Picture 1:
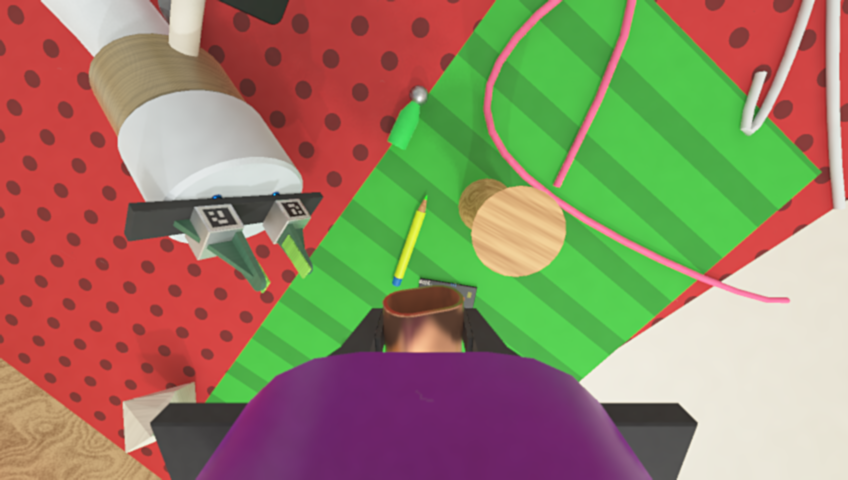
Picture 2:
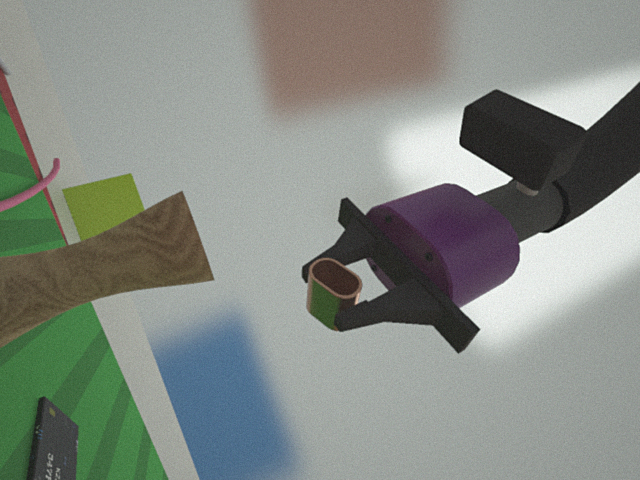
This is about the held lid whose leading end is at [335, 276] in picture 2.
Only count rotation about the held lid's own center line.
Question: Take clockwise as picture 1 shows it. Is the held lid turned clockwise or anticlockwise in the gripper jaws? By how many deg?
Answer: anticlockwise, 18.6°

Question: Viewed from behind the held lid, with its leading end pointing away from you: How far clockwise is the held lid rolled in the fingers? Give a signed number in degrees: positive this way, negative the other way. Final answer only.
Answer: 18.6
